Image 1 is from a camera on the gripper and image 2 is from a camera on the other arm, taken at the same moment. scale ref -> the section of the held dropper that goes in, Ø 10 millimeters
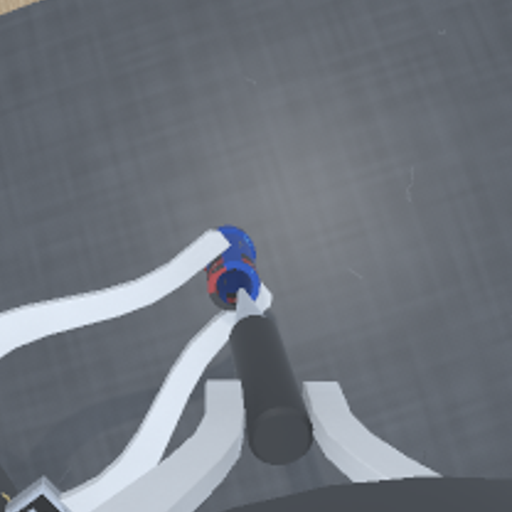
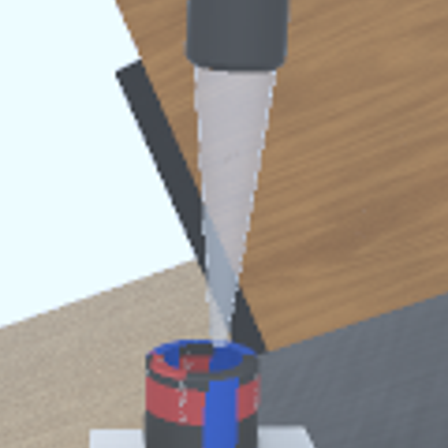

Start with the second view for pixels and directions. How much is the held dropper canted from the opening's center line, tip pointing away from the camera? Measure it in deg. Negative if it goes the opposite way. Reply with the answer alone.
0
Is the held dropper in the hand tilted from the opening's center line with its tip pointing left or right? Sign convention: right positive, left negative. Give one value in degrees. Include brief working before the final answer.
Tip at [218, 344]
30 mm back along its center line: [232, 111]
If it were straight, that would be at [222, 111]
The difference has a component of 10.4 px right
At about 8.2 px/mm, that's 10.4 / 8.2 = 1.3 mm
Its rear end leans asin(1.3 / 30) = 2° that way, so its tip points left
Answer: -2
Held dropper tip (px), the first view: [241, 291]
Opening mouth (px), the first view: [234, 286]
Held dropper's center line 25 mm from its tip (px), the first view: [250, 322]
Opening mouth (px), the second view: [202, 357]
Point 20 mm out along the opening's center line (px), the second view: [205, 204]
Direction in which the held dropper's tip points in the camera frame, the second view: [-0.03, 0.97, 0.22]
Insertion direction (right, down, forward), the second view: [0.01, 0.98, 0.22]
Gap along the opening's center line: 1.4 mm
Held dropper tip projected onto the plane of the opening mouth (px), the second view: [217, 354]
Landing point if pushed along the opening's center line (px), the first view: [241, 290]
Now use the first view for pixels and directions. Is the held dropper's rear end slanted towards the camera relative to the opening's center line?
No
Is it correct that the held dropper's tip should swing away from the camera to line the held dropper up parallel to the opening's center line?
Yes
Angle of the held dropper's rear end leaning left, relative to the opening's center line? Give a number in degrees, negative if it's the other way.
-1
